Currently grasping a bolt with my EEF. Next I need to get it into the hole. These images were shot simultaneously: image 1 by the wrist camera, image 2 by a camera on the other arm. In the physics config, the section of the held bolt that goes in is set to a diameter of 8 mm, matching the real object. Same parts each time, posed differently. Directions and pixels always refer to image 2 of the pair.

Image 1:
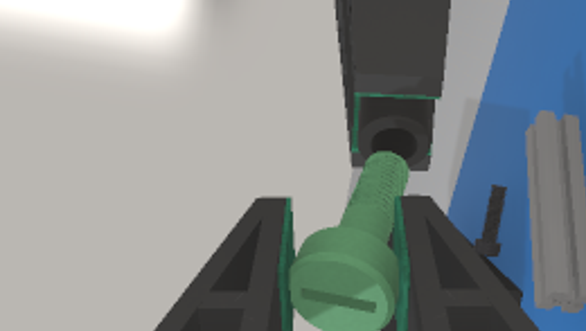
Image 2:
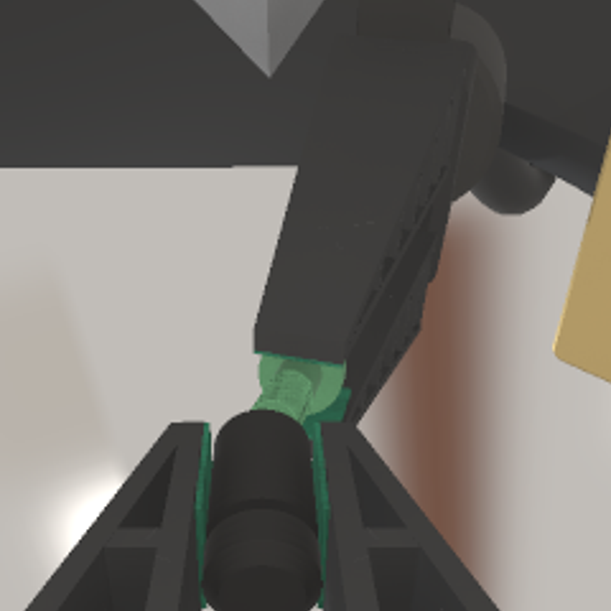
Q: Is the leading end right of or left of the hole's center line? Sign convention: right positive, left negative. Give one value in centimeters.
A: +0.15
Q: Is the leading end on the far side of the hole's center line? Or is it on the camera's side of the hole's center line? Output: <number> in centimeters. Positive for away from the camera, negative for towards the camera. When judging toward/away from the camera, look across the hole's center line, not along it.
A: +0.13
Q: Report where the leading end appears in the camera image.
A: [272, 425]
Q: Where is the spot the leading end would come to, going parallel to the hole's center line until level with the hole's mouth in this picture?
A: [273, 456]
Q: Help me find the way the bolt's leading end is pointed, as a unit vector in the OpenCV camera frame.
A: [-0.20, 0.36, -0.91]

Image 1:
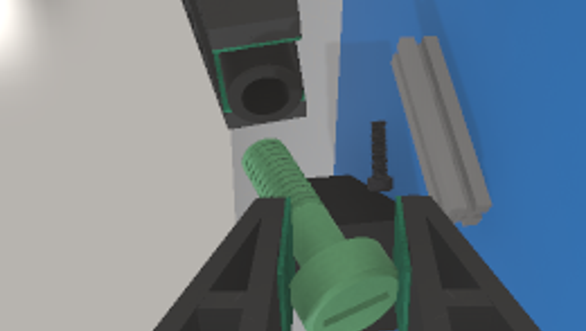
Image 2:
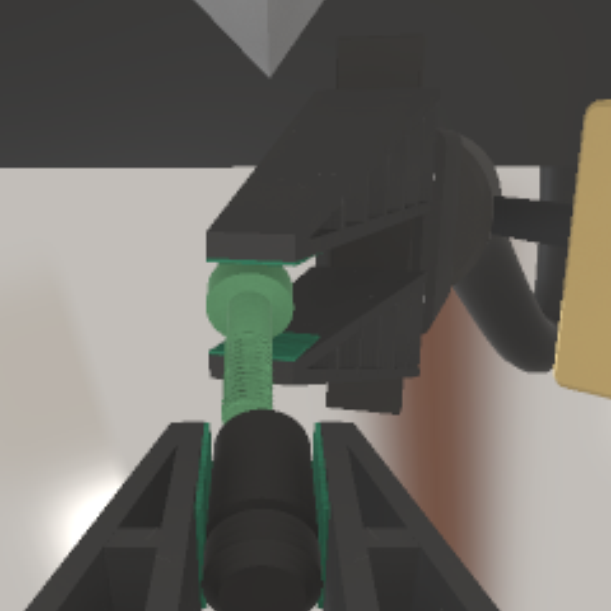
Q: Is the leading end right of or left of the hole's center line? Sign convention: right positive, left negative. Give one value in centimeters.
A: -0.22
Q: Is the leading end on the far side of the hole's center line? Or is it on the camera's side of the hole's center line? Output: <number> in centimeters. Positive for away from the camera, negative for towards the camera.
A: +0.26
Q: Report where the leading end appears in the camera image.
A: [247, 420]
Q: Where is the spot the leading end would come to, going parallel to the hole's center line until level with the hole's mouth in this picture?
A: [245, 463]
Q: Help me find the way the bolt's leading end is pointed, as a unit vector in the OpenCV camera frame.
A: [0.00, 0.74, -0.67]

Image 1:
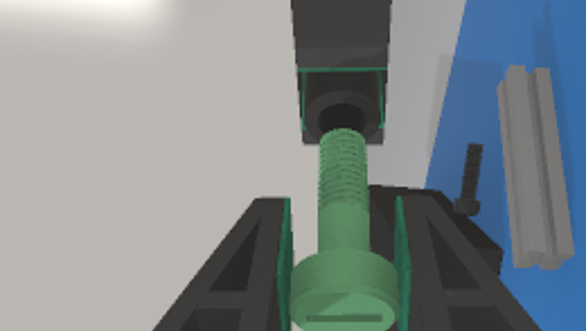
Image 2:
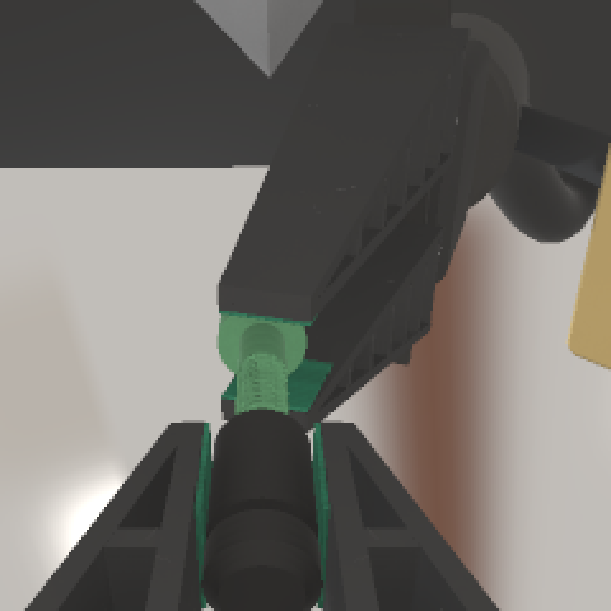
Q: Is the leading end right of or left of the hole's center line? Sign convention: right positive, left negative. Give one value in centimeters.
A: 0.00
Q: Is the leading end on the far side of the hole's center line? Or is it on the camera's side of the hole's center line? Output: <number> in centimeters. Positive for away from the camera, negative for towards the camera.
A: 0.00
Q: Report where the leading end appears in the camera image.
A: [262, 427]
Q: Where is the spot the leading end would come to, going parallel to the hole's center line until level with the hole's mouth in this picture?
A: [262, 448]
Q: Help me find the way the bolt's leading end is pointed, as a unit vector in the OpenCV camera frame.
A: [0.00, 0.56, -0.83]
